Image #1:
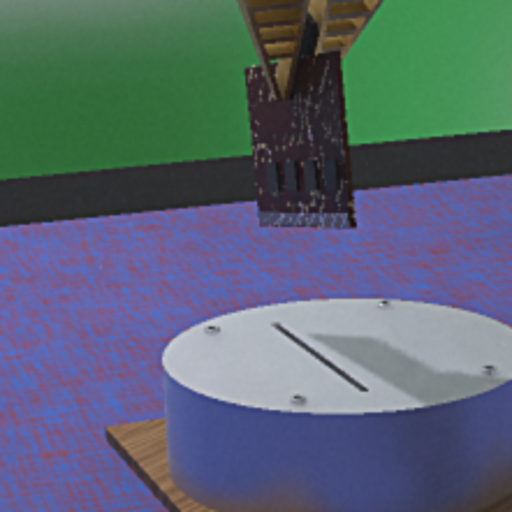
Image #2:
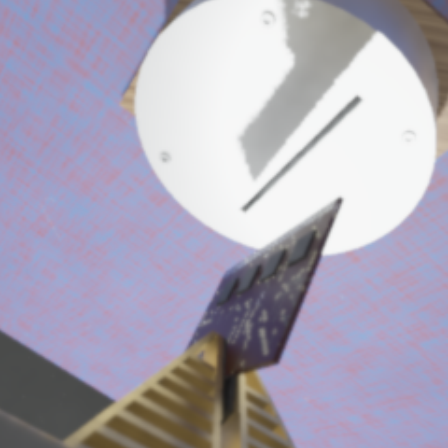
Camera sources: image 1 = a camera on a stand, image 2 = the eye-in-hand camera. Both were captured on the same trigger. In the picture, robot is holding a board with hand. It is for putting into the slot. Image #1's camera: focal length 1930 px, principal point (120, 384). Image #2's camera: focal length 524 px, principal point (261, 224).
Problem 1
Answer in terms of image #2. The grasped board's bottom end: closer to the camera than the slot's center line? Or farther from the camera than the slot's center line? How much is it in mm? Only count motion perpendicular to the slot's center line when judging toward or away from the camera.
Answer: Farther, 0.9 mm
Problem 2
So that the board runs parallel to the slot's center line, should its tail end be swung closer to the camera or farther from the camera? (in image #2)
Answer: Closer
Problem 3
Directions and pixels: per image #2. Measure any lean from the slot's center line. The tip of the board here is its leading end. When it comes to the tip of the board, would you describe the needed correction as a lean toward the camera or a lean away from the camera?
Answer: Away
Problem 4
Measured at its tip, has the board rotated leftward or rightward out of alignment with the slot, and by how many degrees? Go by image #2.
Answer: Rightward, 4.8°
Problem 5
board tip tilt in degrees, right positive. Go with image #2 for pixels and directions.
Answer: 4.8
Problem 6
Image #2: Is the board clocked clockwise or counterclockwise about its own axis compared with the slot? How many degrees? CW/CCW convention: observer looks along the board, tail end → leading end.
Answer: Counterclockwise, 0.7 degrees
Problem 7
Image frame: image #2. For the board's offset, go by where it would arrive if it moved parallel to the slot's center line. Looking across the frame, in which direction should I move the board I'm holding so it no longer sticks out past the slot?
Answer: To the left.
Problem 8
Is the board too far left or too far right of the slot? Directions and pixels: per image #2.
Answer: right
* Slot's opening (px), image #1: (318, 354)
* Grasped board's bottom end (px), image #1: (305, 227)
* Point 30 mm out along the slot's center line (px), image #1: (316, 251)
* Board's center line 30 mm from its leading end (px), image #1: (294, 117)
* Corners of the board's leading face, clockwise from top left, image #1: (261, 226), (266, 225), (354, 228), (349, 228)
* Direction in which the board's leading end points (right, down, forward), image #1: [0.11, 0.99, 0.12]
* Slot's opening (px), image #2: (293, 161)
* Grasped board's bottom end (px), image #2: (275, 240)
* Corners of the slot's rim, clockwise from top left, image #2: (240, 208), (355, 96), (361, 101), (245, 212)
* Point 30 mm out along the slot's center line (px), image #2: (272, 218)
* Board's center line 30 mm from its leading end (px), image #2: (234, 327)
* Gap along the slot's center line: 37.4 mm
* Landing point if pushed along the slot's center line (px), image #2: (301, 166)
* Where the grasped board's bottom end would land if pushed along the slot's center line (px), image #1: (308, 356)
